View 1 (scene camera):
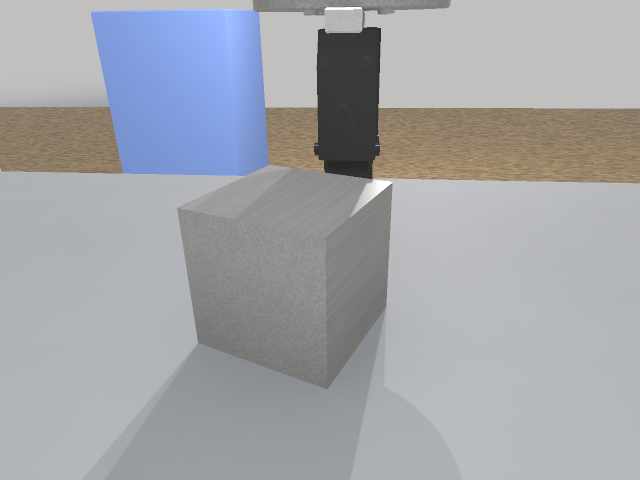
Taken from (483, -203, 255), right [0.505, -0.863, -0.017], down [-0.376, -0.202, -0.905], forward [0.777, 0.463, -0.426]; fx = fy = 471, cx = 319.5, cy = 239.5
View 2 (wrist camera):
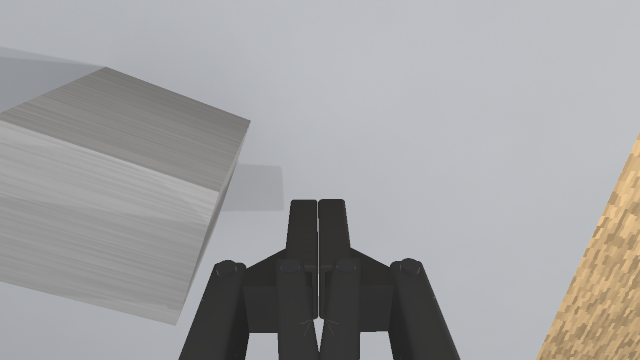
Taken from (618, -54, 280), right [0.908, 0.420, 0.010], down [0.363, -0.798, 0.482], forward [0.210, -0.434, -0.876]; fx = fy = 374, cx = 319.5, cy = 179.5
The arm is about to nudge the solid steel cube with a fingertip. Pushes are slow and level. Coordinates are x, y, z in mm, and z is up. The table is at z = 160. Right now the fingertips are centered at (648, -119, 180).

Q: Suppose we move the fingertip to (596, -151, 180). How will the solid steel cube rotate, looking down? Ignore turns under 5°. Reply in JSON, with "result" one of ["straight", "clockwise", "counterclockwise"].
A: {"result": "clockwise"}
